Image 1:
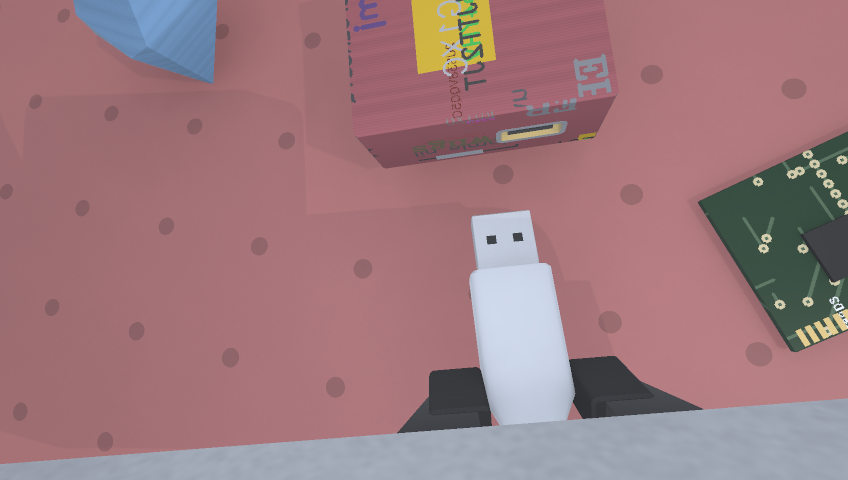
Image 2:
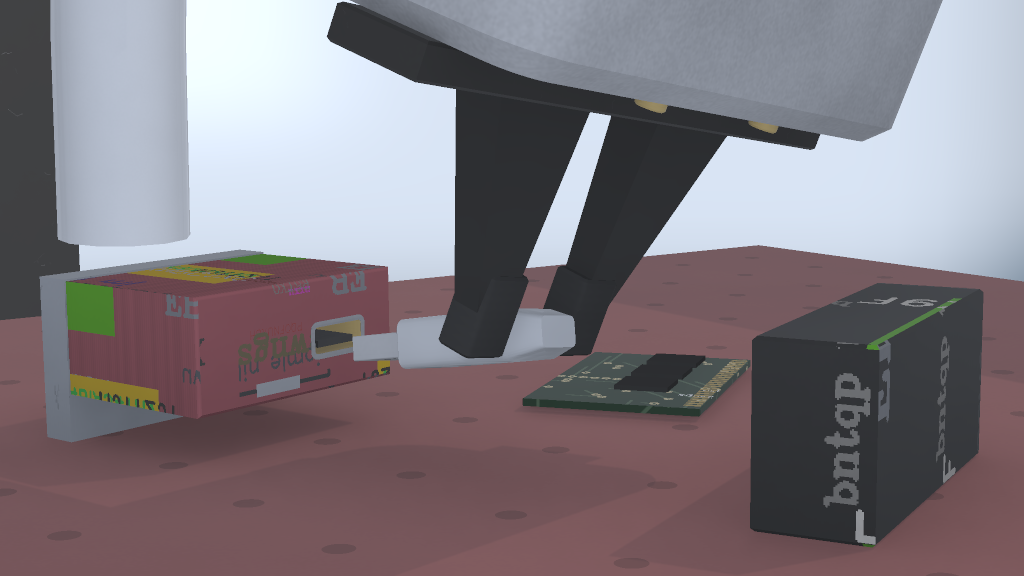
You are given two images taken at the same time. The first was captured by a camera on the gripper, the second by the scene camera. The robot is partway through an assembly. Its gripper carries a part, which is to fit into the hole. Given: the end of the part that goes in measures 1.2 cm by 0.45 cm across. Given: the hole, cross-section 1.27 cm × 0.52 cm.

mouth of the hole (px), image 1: (530, 132)
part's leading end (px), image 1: (499, 216)
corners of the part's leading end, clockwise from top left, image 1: (471, 215), (529, 209), (526, 217), (470, 223)
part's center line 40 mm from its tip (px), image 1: (532, 421)
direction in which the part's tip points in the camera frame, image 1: [-0.09, -0.94, 0.33]
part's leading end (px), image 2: (374, 348)
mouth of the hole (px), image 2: (338, 336)
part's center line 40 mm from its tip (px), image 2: (549, 332)
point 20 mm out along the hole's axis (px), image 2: (415, 347)
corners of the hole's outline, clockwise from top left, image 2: (314, 328), (360, 319), (361, 345), (315, 354)
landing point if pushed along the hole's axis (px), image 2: (306, 338)
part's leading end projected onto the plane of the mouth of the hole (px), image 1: (490, 137)

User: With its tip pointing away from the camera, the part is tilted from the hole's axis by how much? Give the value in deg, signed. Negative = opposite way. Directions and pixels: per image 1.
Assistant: 9.7

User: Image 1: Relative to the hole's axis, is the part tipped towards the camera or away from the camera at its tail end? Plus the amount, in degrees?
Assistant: towards, 9.7°

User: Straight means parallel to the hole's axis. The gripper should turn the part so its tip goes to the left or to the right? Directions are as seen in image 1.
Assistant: So the tip goes to the right.

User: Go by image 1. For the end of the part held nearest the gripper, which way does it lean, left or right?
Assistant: right

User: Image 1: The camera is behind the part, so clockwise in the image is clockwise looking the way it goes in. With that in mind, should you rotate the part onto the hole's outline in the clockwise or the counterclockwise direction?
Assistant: Rotate it in the counterclockwise direction.

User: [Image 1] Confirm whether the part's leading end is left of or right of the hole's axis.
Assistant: left

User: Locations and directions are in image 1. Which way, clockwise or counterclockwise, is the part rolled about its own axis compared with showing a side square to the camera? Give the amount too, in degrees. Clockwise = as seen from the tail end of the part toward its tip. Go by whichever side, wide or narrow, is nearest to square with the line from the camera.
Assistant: clockwise, 8.8°

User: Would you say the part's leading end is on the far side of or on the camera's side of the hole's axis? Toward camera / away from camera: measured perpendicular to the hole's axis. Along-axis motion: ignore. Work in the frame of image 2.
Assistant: camera's side

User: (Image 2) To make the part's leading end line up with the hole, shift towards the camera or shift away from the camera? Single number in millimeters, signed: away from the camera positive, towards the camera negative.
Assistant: 8.6
